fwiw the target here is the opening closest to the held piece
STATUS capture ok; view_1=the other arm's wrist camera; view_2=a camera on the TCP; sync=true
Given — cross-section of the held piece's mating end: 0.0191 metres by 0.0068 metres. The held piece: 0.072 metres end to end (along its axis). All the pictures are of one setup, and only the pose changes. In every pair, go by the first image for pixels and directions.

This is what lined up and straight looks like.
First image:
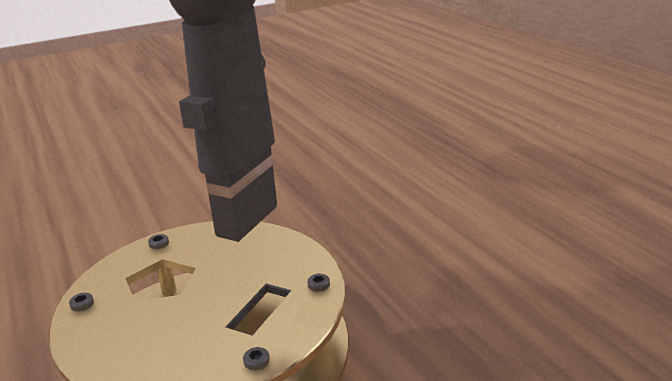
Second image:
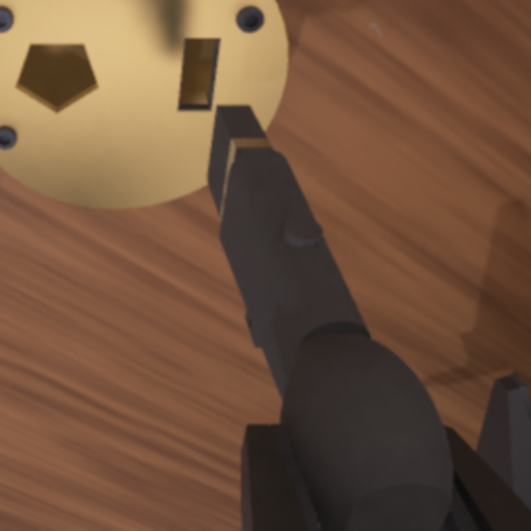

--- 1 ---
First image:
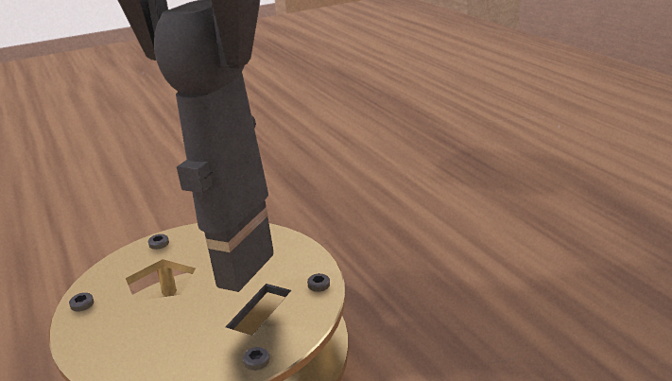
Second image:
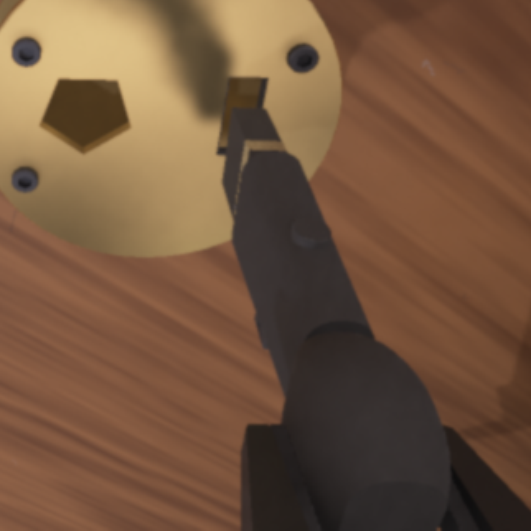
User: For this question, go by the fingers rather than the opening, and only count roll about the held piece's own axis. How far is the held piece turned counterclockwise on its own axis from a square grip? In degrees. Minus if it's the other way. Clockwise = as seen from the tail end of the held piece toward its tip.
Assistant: 0.0
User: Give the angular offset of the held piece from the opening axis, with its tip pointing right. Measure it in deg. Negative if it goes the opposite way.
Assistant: 2.3
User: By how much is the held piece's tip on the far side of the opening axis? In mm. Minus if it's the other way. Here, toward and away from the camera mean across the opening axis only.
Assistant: 2.2
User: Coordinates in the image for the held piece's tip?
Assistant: x=246, y=271

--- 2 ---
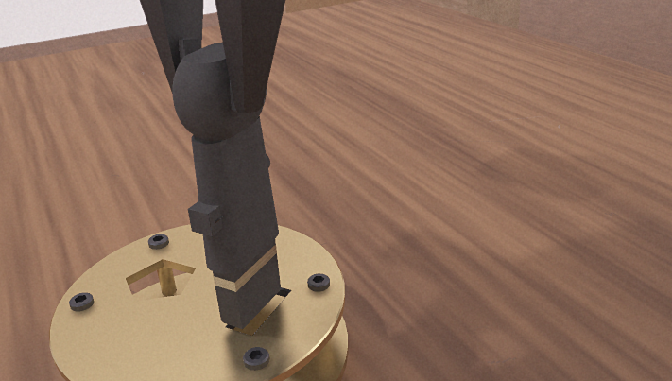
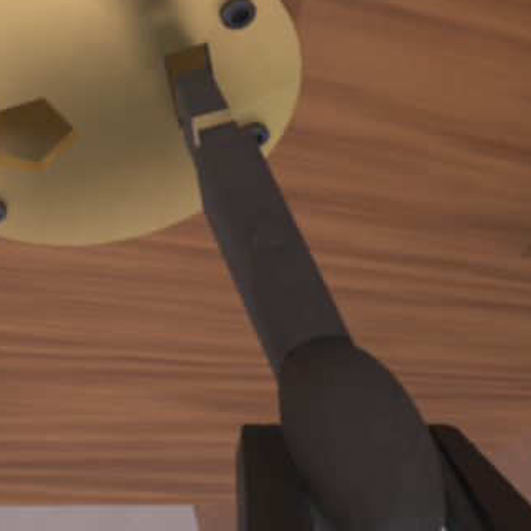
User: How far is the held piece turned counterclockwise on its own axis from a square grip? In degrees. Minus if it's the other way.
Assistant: 14.1
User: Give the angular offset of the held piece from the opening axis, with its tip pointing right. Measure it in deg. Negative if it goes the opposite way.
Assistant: 0.0
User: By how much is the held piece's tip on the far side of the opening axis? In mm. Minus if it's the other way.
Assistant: -1.4
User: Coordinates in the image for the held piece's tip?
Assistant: x=252, y=306
